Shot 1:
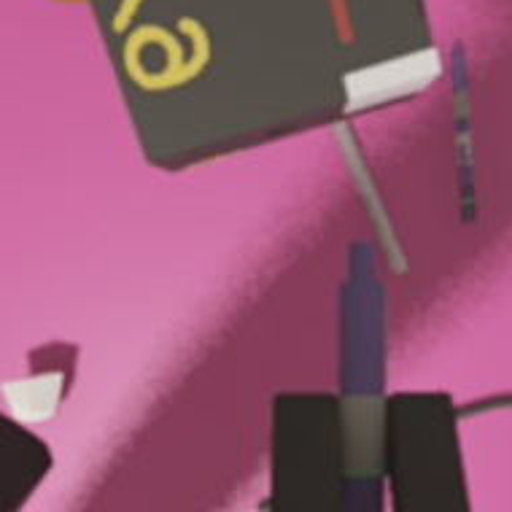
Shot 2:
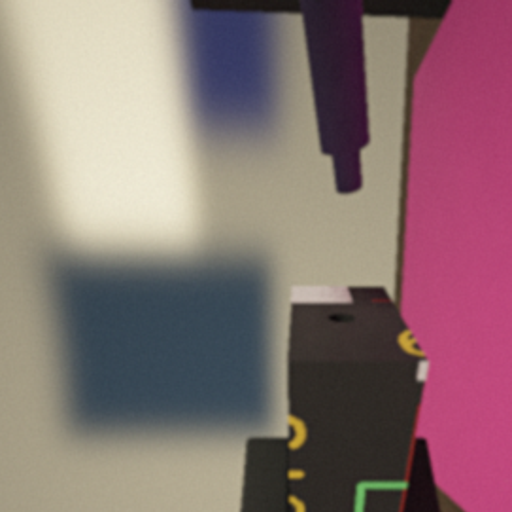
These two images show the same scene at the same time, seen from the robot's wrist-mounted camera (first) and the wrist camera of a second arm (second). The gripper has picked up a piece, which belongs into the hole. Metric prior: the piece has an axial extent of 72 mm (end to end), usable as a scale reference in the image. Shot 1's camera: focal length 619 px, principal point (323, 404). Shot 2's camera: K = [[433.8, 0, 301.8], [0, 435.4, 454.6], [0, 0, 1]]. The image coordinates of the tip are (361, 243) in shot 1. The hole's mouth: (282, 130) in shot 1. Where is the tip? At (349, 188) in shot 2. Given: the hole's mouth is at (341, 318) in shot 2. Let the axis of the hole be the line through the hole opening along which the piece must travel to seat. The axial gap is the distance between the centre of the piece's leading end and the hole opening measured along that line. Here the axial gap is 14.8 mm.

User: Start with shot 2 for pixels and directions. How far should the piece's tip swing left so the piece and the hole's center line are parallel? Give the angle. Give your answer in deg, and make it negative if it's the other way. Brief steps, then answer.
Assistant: Tip at (349, 188)
10 mm back along its center line: (339, 89)
If it were straight, that would be at (354, 86)
The difference has a component of 14.7 px left
At about 8.91 px/mm, that's 14.7 / 8.91 = 1.6 mm
Its tail end leans asin(1.6 / 10) = 9° that way, so its tip points right
Answer: 9
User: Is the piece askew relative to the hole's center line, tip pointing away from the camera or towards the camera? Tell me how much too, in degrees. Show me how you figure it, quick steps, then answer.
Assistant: If it were straight, the piece would be seen about 86° from end-on
It's seen about 69° from end-on
Its tail end leans 86 - 69 = 17° towards the camera, so its tip points away from the camera
Answer: 17° away
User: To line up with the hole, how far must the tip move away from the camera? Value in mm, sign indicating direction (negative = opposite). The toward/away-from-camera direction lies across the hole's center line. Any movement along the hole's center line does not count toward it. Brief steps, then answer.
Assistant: Shot 2: tip at (349, 188), hole at (341, 318)
Shot 1: tip at (361, 243), hole at (282, 130)
Let g be the gap along the axis, d the offset away from shot 2's camera, and s the offset to the right in shot 2
s ≈ 0.1 mm
In shot 2 it looks 15.8 mm out along the axis: 0.95 g + 0.3 d = 15.8
In shot 1 it looks 5.5 mm across the axis (right is positive): 0.99 d - 0.12 s = 5.5
Solving: g = 14.9 mm, d = 5.6 mm
Answer: -5.6
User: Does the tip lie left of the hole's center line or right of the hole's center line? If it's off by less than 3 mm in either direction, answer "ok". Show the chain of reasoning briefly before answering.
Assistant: Tip at (349, 188), hole at (341, 318)
Gap along the axis ≈ 14.8 mm
Pushed straight in, it lands at (343, 306)
Its miss has a component of 0.8 px right
Scale that way ≈ 7.04 px/mm
Offset = 0.8 / 7.04 = 0.1 mm
Answer: ok
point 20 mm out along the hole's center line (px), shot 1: (330, 297)
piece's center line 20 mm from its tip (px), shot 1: (362, 405)
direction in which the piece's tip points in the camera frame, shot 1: [-0.01, -1.00, -0.10]
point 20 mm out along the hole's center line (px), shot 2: (351, 137)
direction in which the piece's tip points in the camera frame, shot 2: [0.19, 0.61, 0.77]
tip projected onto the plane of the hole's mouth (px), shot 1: (327, 116)
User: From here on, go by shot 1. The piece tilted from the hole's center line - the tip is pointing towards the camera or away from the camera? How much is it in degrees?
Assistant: 12° away
